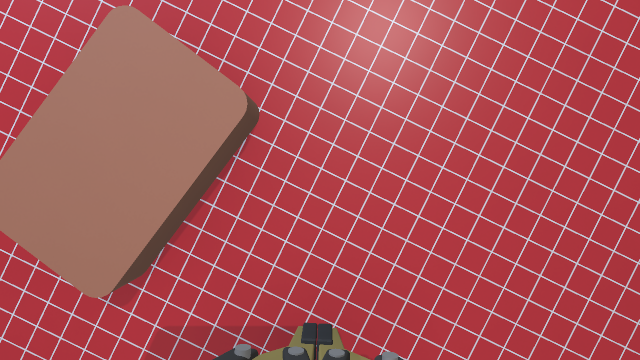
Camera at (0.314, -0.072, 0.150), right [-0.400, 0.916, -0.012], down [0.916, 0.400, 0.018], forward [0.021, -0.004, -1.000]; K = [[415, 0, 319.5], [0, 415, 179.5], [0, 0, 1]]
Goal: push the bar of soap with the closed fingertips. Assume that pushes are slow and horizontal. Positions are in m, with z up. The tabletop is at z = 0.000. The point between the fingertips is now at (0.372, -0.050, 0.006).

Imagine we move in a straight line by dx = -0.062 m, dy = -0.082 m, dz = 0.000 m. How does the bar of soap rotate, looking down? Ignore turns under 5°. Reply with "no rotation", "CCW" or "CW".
CCW
